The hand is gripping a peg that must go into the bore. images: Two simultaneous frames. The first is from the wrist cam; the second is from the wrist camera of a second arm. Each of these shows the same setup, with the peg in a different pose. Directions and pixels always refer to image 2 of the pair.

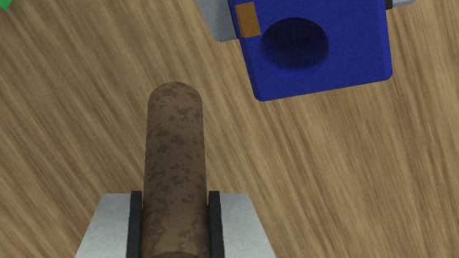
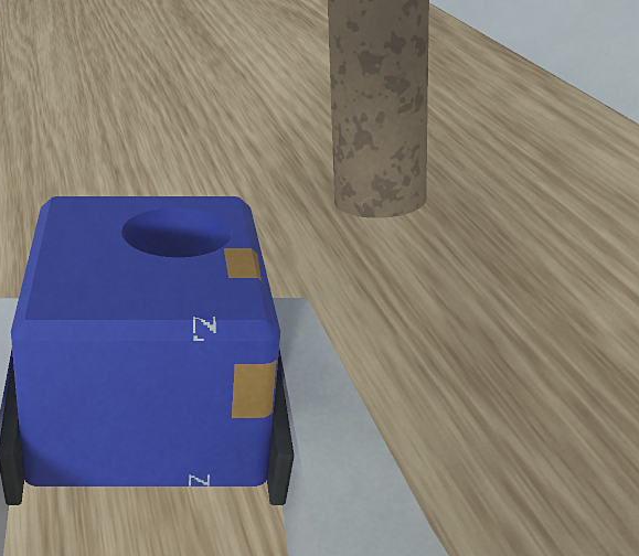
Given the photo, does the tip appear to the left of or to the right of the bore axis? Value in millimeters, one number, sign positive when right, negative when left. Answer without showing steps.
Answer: 31
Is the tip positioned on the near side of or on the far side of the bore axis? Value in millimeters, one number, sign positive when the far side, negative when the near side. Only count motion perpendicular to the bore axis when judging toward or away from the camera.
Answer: 14
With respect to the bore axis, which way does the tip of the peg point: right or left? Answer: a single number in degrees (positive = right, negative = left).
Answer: 7.8
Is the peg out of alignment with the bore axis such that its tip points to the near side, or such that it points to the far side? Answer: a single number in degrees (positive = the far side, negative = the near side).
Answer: -1.6
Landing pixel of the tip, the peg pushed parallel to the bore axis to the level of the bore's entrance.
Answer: (379, 206)

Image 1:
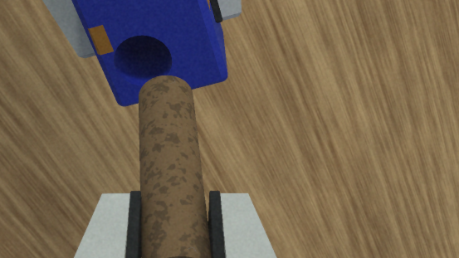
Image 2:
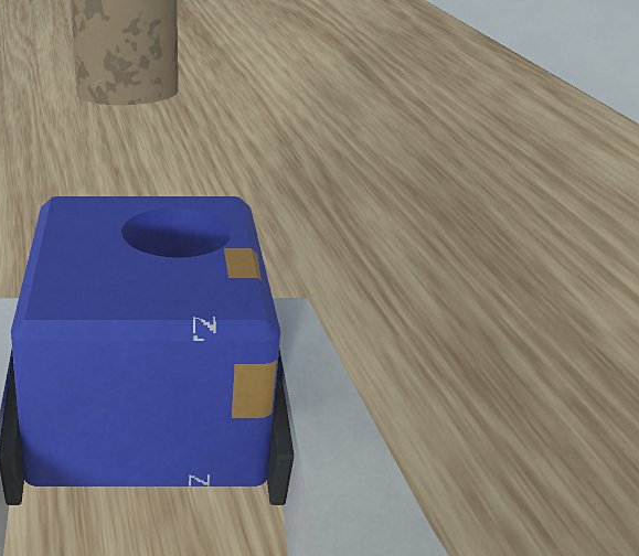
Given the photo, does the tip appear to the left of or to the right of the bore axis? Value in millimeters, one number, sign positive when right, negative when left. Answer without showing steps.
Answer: -7
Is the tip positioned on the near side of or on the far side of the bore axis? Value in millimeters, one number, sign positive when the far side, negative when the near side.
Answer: 0
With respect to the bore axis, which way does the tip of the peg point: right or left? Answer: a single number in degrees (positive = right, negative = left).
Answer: 1.8
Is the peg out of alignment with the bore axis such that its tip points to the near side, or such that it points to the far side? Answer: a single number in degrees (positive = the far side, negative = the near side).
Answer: -4.0
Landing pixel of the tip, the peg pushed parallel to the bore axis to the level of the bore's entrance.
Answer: (128, 232)

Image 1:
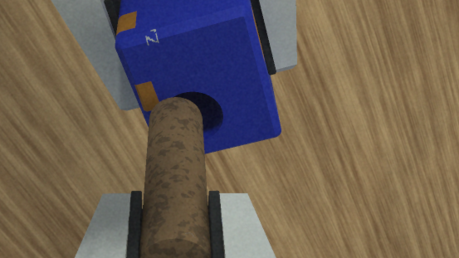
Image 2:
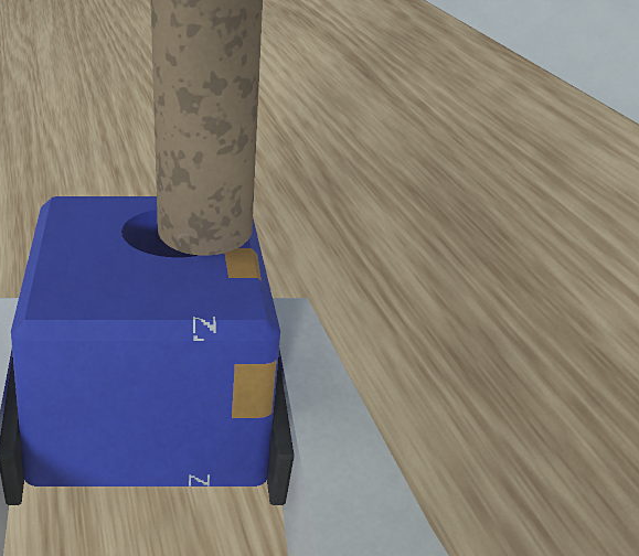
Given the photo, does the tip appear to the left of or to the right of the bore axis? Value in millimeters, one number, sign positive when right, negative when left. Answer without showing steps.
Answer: 4
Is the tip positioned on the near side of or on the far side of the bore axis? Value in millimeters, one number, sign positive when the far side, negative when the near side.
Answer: -1
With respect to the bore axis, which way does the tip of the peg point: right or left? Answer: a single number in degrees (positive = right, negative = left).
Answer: 1.5
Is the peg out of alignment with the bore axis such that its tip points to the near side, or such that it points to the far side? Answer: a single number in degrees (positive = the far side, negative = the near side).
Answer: 7.2
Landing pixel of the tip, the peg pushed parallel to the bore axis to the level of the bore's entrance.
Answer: (204, 234)

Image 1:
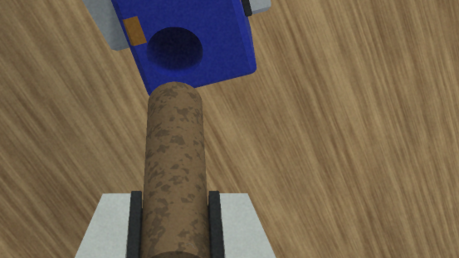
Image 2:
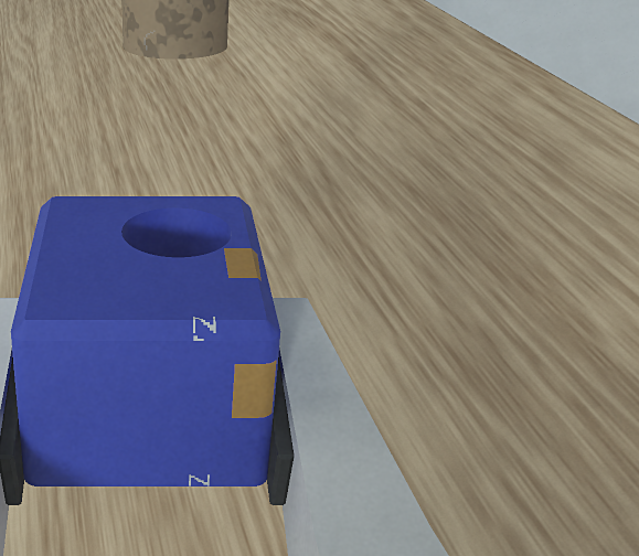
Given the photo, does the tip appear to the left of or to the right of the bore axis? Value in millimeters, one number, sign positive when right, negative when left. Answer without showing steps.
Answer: -1
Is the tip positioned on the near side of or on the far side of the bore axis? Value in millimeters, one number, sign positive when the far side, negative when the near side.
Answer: 0
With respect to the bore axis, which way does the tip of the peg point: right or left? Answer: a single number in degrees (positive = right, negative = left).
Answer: 0.6
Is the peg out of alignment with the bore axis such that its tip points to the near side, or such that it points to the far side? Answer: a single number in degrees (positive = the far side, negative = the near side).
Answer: -1.7
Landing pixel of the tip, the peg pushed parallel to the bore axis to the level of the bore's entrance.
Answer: (172, 232)

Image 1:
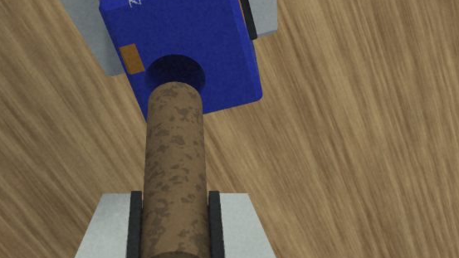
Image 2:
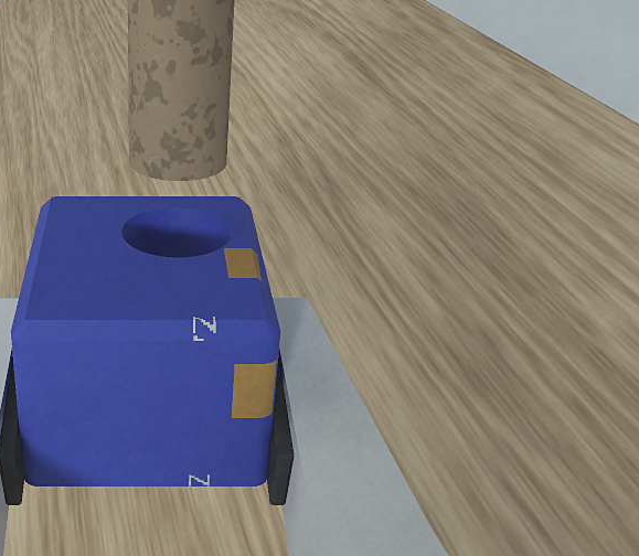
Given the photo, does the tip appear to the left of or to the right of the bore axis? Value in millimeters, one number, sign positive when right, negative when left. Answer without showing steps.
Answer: 0
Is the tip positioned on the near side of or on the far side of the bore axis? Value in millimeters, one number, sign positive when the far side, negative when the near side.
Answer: 0
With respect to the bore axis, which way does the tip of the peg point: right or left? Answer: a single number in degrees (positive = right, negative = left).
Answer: 0.0
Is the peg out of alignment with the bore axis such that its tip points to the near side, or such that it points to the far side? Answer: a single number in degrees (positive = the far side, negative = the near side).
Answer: 0.0
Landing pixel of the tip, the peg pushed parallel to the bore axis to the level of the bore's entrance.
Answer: (176, 231)
